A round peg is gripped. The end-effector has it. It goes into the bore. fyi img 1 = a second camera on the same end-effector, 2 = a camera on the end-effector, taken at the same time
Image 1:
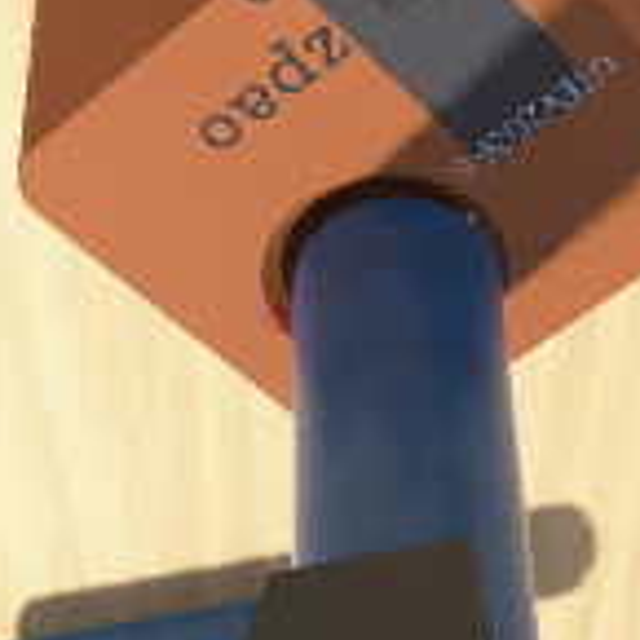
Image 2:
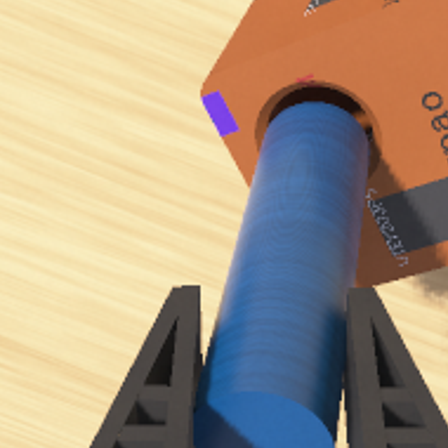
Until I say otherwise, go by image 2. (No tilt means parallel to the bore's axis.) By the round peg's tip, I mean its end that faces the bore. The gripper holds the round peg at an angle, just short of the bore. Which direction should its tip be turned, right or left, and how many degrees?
Right, 5 degrees
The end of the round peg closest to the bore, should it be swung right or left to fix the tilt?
It should be swung right.
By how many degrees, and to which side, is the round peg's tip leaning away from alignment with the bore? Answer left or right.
5 degrees, left
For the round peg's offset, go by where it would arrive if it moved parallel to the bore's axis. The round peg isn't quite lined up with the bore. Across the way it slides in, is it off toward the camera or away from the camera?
away
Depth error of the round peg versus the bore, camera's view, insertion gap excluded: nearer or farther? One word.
farther
